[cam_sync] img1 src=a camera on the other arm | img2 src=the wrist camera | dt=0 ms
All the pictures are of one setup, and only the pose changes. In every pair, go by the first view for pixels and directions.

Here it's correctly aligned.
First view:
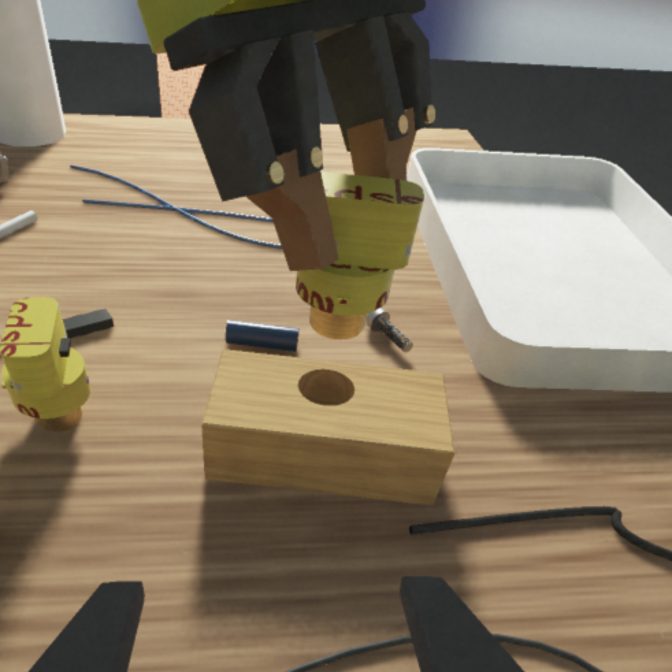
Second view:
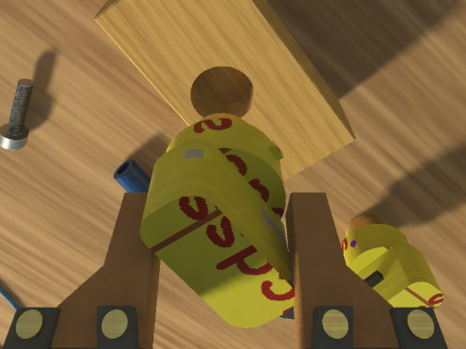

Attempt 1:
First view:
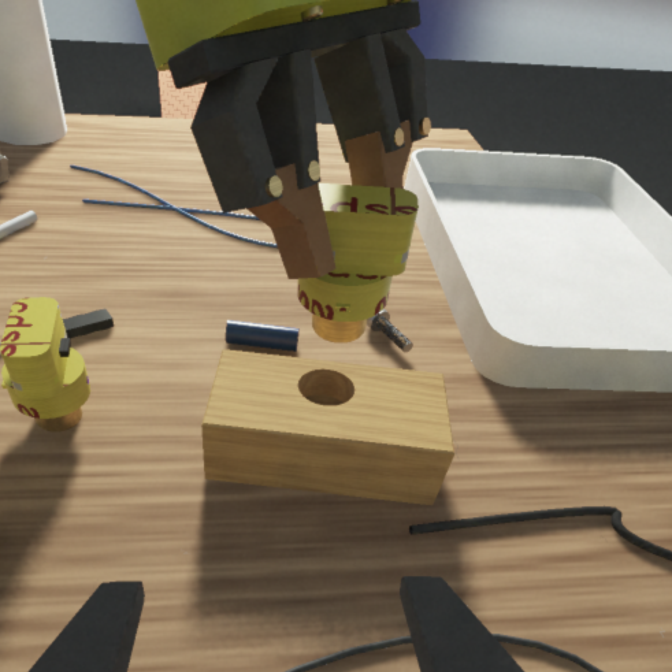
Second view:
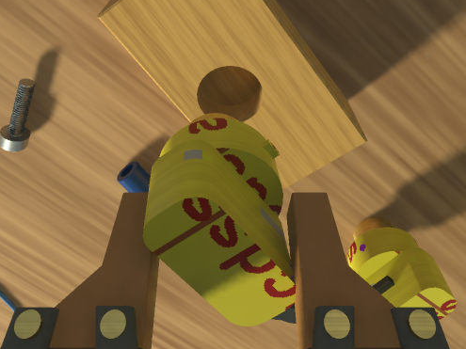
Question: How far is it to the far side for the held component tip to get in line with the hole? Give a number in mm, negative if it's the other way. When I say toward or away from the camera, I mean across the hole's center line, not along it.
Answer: -5.0

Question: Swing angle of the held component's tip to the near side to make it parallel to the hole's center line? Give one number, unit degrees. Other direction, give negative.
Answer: 3

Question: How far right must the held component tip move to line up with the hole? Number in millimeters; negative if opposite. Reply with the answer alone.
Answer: -0.9

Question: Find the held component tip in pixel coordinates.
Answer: x=338, y=326

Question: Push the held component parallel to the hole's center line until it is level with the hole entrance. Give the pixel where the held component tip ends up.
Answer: x=329, y=379

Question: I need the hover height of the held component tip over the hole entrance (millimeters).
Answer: 23.3 mm

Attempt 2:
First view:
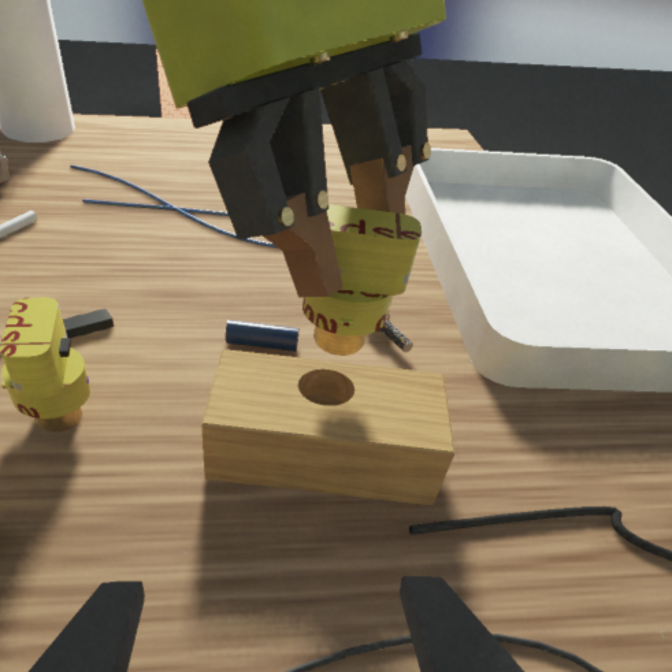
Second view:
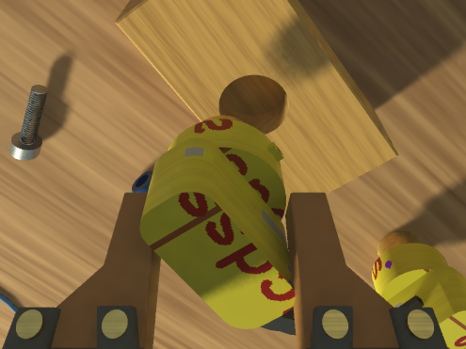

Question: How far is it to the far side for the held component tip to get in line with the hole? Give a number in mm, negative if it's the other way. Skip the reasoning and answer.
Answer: -10.0

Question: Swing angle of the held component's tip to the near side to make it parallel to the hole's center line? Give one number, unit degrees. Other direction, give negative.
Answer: 2

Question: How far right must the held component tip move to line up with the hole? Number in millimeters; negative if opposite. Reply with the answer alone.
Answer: -1.7

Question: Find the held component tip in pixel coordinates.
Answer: x=338, y=340

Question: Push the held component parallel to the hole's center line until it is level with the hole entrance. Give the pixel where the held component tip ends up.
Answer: x=333, y=371

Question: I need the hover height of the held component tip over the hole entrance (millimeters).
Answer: 14.5 mm
